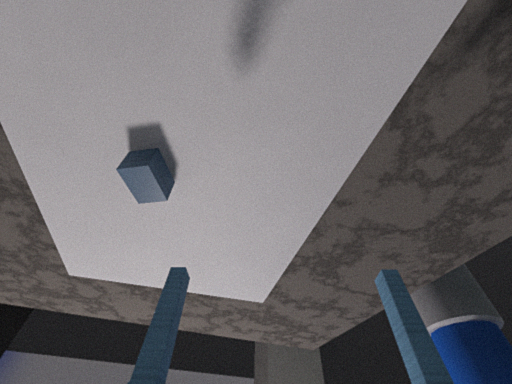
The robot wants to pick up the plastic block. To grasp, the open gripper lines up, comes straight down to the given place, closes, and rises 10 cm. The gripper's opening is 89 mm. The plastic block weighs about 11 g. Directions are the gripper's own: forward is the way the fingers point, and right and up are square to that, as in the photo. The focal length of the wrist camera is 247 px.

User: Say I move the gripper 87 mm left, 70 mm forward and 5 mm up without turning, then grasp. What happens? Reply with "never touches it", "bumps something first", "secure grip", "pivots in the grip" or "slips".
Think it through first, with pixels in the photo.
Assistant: Open fingertips: (83, 173) and (213, 173)
Their height above the table: 9 mm
Way in: clear.
The fingers overlap it by 11 mm from their tips.
Width at the pads: 22 mm
Once gripped, the pads press on it about 5° from head-on.
Weight: about 11 g
Center of mass: (148, 176), 1 mm horizontally from the middle of where it's gripped
The pads can hold that.
Answer: secure grip
